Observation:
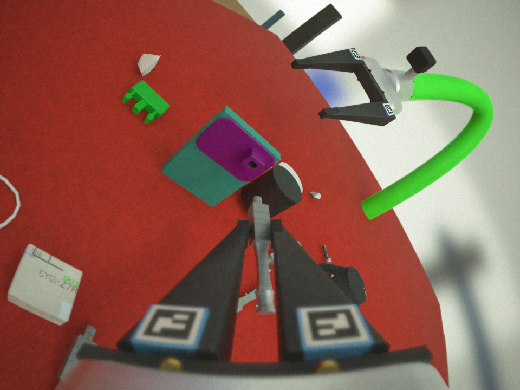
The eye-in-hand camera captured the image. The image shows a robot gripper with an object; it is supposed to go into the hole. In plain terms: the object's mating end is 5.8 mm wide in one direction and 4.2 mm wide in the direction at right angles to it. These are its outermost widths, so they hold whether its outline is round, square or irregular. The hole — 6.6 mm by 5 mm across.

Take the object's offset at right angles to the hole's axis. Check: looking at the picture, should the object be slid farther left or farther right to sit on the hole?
Farther left

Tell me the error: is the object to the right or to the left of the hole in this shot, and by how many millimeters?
To the right, 4.6 millimeters

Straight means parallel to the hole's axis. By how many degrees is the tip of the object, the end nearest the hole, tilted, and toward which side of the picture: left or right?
6° to the left

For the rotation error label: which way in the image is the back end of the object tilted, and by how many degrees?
Right, 6°

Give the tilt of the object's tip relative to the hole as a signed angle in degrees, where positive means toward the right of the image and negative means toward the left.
-6°

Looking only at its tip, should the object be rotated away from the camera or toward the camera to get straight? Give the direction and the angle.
Away from the camera, 6°

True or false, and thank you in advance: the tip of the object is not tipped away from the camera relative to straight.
True

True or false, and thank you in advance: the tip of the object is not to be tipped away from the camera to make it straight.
False

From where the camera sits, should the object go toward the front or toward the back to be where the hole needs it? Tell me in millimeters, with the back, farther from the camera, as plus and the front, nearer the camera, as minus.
-4.2 mm
